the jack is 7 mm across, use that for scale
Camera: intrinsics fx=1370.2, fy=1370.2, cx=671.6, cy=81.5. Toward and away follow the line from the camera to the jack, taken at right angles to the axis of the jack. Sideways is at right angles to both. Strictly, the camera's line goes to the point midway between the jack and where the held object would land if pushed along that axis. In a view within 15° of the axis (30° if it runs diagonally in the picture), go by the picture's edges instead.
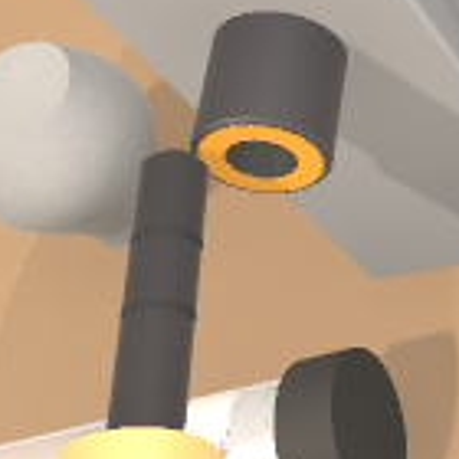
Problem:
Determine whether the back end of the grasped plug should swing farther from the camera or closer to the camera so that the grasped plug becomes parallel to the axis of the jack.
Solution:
Farther
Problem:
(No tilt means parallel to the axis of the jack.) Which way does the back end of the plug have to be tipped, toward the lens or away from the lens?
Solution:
Away from the lens
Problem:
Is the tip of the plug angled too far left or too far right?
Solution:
Too far left
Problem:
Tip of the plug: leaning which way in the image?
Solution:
Left
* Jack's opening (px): [261, 159]
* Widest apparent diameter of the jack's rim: 74 px
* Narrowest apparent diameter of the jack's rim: 38 px
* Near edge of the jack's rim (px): [266, 140]
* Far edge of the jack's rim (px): [257, 177]
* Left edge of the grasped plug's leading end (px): [151, 160]
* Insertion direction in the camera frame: [-0.02, -0.81, 0.59]
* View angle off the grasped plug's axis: 56°
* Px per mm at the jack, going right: 10.6
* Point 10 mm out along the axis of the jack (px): [245, 249]
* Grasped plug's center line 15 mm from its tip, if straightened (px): [144, 303]
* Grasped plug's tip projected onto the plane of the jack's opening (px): [178, 151]
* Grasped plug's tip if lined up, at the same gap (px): [259, 170]
